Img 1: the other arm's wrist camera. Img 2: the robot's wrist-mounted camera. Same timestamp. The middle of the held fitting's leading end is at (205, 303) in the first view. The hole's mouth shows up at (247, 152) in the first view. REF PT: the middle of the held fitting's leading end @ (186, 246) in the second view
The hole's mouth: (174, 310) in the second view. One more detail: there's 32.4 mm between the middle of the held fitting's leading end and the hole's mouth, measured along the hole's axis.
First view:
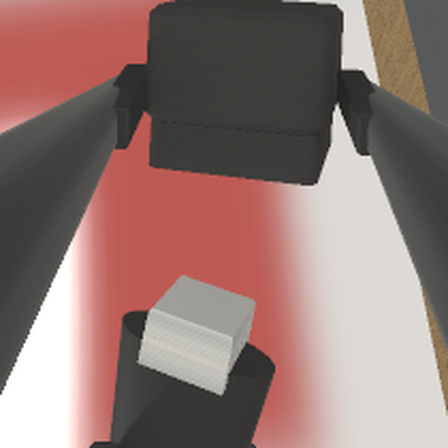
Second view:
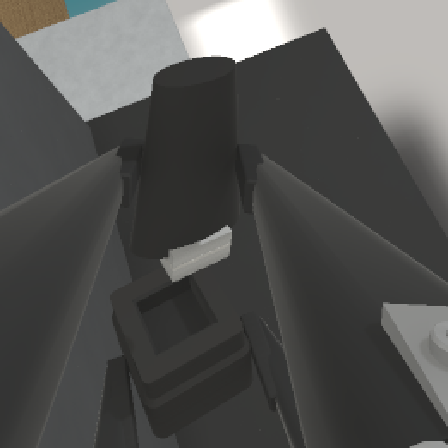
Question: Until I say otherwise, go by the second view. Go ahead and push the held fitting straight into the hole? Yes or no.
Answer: No. Swing the held fitting's back end 9° left, pivoting on its tip. Roll it 3° clockwise, as seen from its back end. Shift the held fitting 8 mm left and 2 mm to the far side. Then slide it straight in.
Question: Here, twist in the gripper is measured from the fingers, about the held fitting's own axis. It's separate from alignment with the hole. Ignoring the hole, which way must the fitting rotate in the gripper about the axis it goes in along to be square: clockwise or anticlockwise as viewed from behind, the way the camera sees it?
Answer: clockwise
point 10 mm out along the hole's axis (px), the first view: (244, 197)
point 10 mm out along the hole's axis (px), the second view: (170, 292)
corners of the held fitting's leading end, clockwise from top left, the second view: (146, 236), (197, 215), (226, 257), (173, 282)
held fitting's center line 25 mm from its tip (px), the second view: (189, 185)
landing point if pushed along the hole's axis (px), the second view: (197, 310)
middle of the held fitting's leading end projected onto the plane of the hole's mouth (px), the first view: (212, 154)
